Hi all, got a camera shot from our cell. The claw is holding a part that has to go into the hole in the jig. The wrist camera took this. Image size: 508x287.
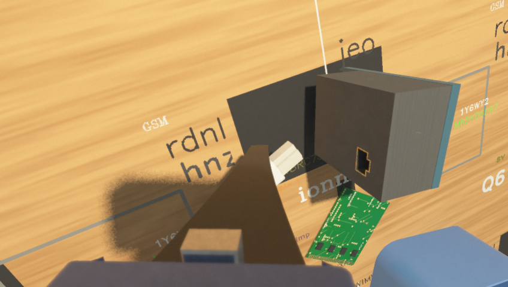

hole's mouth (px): (361, 161)
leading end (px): (295, 149)
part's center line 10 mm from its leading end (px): (282, 160)
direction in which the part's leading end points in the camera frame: [0.76, -0.64, 0.06]
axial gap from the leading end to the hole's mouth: 22 mm
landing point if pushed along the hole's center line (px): (329, 143)
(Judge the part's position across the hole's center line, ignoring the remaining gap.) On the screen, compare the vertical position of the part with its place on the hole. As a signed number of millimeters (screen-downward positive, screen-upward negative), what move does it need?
+13 mm
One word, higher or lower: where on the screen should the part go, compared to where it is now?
lower
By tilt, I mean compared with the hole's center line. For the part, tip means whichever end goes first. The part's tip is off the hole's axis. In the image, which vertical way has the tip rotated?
Up
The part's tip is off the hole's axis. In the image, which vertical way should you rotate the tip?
Down
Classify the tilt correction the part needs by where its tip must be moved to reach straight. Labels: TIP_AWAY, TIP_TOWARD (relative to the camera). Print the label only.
TIP_AWAY
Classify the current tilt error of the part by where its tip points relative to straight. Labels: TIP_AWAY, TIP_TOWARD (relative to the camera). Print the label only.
TIP_TOWARD
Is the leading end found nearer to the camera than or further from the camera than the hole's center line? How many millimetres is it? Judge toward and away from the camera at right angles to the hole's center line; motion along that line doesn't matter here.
25 mm further
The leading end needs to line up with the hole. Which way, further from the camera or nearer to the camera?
nearer
